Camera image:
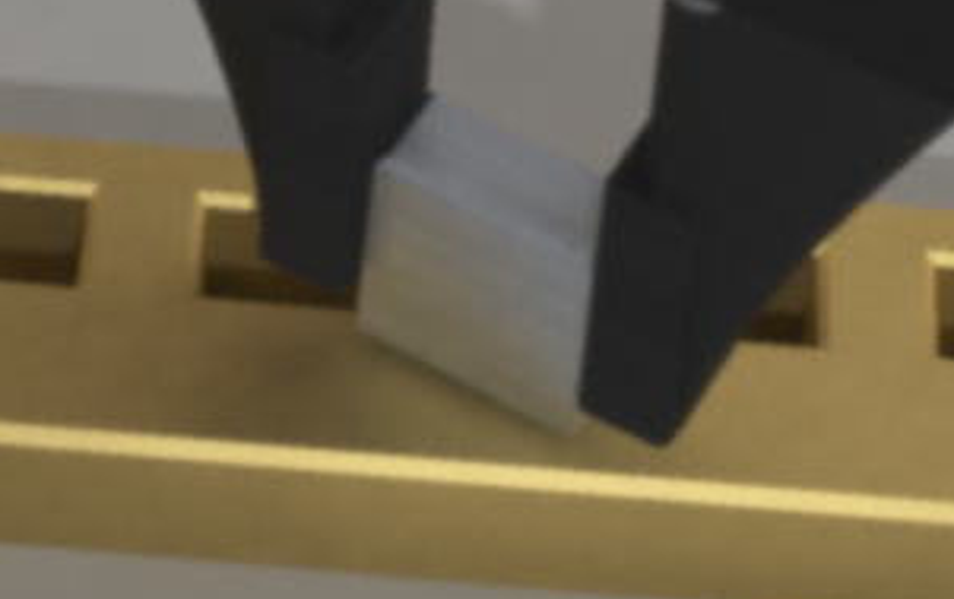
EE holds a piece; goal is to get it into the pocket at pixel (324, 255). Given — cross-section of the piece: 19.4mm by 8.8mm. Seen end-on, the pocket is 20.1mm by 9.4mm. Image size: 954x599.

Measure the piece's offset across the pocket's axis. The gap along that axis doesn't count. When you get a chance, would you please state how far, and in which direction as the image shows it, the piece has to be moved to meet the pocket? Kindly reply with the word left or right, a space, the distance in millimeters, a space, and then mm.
left 13.7 mm
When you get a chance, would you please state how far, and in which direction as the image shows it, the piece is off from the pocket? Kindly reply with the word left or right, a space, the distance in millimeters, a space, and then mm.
right 13.7 mm
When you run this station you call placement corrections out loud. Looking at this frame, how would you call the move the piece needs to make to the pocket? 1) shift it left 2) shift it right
1
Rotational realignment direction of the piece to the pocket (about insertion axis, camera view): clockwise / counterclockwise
counterclockwise
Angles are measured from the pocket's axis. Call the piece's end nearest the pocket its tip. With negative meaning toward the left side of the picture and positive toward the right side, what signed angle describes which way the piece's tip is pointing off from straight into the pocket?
-2°
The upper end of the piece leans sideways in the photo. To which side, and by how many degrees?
Right, 2°
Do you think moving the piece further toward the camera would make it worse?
Yes
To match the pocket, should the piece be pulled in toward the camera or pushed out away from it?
Pushed out
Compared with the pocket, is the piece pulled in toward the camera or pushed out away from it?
Pulled in
